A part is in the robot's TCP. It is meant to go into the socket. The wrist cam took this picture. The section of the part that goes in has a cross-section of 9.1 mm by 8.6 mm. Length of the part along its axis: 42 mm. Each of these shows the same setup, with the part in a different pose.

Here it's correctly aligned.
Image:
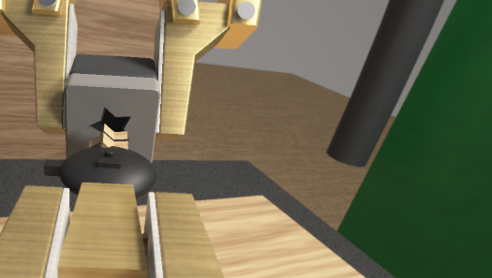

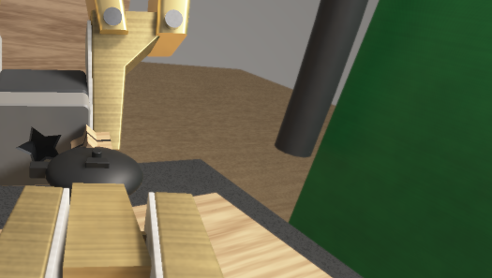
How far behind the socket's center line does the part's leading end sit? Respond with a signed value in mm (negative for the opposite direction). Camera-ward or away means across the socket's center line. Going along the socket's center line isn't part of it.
-2
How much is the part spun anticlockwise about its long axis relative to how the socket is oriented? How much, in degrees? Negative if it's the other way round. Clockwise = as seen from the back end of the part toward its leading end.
-2
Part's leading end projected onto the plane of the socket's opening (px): x=91, y=141
